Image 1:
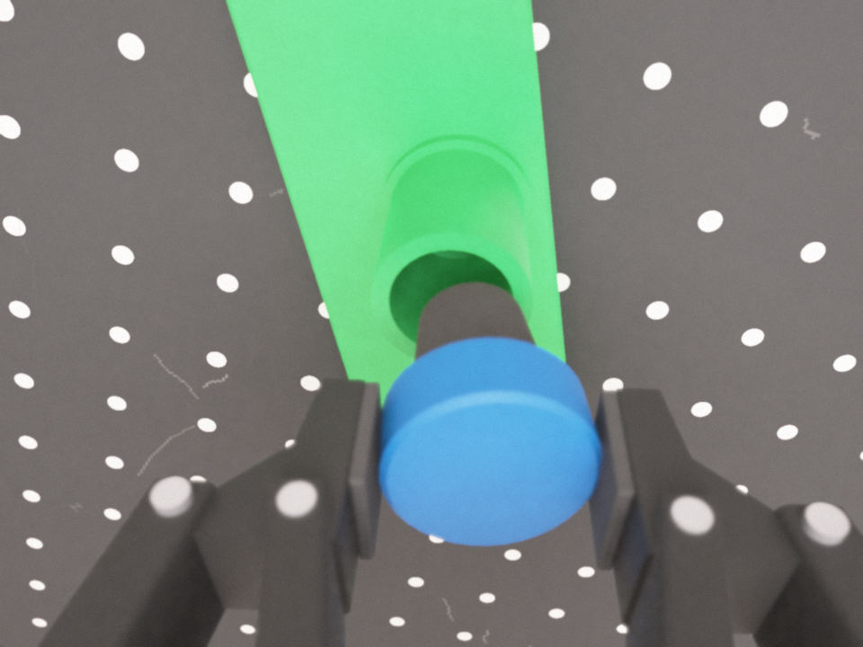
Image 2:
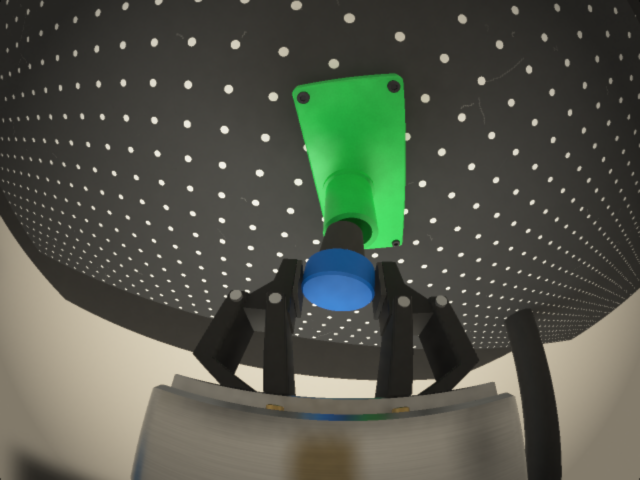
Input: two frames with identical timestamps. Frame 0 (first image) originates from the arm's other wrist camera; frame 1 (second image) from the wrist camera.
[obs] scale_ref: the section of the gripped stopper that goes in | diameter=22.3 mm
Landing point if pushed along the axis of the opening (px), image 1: (471, 315)
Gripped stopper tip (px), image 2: (344, 234)
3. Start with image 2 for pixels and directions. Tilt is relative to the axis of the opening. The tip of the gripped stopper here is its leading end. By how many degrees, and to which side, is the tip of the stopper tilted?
5° to the right
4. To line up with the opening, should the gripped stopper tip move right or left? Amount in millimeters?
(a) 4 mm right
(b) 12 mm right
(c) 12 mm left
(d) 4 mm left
a
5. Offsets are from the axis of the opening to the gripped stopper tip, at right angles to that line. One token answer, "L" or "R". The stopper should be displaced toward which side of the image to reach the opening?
R
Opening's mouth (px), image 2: (350, 233)
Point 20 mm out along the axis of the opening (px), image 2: (352, 263)
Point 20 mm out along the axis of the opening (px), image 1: (446, 376)
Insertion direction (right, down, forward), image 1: [0.06, -0.59, 0.81]
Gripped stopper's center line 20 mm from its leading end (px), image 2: (340, 265)
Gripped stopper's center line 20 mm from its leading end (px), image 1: (481, 403)
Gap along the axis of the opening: 3 mm
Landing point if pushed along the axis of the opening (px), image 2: (344, 230)
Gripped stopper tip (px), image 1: (471, 326)
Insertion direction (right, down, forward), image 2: [0.05, -0.73, 0.68]
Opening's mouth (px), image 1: (451, 304)
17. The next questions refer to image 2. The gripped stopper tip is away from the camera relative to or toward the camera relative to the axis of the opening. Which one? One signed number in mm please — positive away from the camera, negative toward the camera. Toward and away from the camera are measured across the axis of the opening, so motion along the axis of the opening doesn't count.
-3
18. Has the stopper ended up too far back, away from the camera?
No
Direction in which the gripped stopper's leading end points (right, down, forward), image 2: [0.14, -0.72, 0.68]
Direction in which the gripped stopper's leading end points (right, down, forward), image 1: [-0.03, -0.59, 0.80]
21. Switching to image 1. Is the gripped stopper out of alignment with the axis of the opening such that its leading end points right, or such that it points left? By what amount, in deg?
5° left
